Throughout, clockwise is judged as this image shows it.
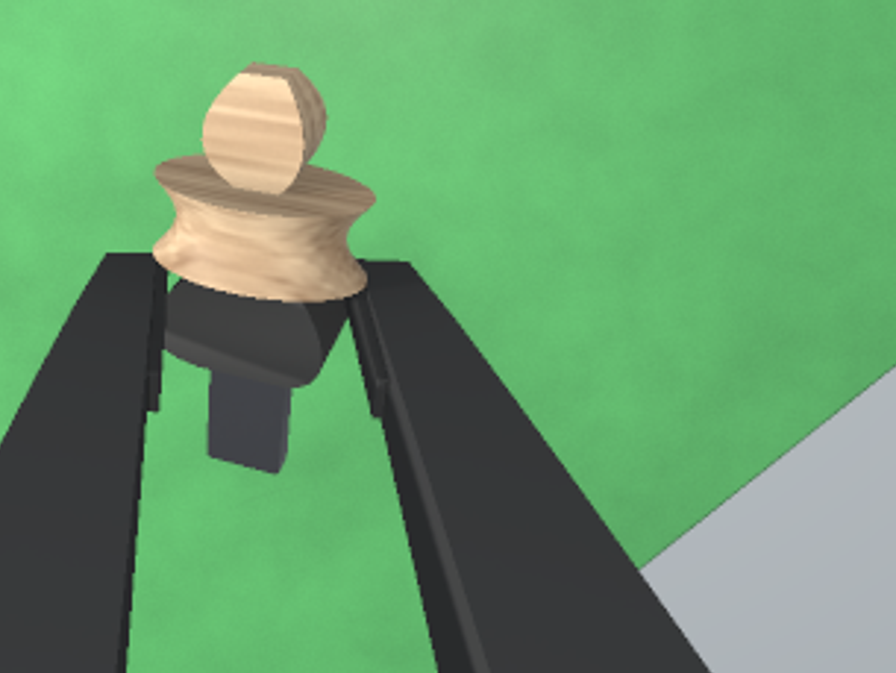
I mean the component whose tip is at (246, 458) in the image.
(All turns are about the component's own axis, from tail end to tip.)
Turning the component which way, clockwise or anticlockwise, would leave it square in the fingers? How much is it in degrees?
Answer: 21° anticlockwise
